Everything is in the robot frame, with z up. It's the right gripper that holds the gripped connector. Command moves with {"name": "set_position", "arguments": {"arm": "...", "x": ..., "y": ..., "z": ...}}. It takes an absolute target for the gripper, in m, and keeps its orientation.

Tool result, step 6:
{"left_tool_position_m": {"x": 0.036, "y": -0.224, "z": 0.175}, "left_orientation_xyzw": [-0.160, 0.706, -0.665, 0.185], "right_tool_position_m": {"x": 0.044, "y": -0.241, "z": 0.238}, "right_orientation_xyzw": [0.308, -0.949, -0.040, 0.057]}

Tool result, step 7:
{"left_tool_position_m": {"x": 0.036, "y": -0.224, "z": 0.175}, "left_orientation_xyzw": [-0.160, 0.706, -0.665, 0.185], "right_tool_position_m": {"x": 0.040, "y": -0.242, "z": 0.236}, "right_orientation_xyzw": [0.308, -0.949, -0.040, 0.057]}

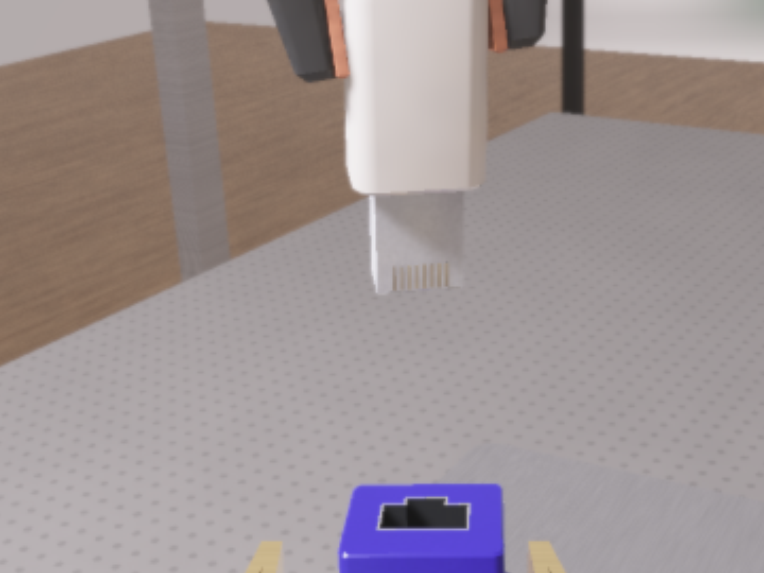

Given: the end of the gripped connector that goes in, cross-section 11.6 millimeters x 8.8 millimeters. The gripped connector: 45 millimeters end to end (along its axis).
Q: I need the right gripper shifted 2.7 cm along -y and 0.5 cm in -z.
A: {"name": "set_position", "arguments": {"arm": "right", "x": 0.040, "y": -0.269, "z": 0.231}}
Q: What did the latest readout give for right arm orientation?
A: [0.308, -0.949, -0.040, 0.057]
